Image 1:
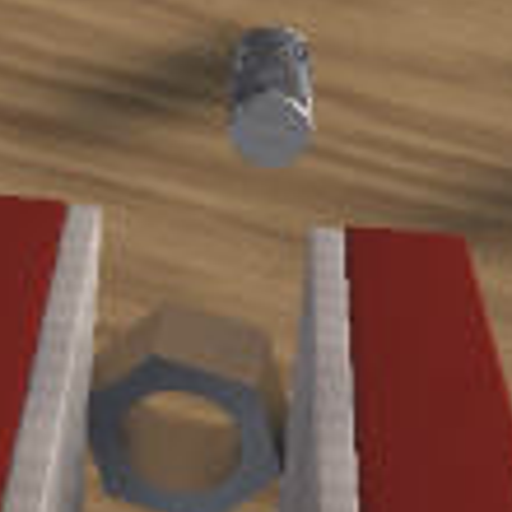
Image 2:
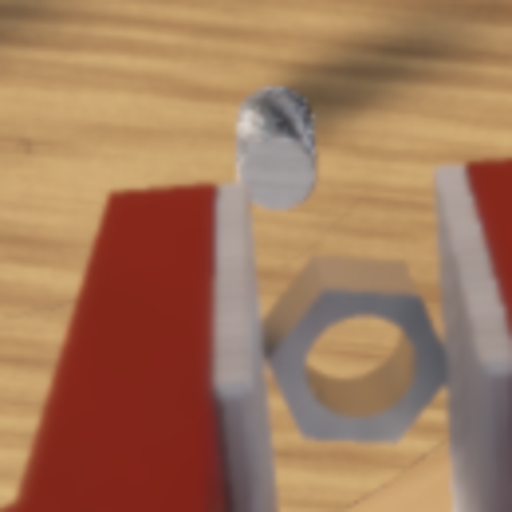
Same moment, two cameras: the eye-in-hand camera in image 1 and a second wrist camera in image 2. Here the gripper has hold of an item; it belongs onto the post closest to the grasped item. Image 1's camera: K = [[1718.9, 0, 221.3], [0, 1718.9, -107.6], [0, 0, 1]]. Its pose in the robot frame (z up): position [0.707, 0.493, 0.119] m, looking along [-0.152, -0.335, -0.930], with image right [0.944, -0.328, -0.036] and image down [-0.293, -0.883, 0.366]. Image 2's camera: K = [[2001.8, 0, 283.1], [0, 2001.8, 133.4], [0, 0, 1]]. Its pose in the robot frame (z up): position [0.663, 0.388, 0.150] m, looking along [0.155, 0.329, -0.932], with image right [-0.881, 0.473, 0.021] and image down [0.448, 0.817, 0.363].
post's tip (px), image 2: [277, 175]
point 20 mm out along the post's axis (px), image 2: [283, 296]
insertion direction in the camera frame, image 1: [0.04, -0.37, 0.93]
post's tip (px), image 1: [270, 132]
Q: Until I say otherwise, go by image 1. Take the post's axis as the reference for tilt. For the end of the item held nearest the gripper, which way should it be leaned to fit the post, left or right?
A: right
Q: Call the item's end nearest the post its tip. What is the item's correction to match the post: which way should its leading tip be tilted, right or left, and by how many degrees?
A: Left, 6 degrees
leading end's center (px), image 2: [348, 329]
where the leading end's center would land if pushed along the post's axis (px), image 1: [214, 136]
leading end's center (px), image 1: [194, 381]
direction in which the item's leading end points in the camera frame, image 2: [-0.12, -0.34, 0.93]
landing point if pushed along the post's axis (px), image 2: [329, 161]
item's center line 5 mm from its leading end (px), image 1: [180, 441]
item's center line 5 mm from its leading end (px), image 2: [360, 367]
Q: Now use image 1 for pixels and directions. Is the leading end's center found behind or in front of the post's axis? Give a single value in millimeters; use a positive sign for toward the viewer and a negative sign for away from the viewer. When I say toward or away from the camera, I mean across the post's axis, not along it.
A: -0.6
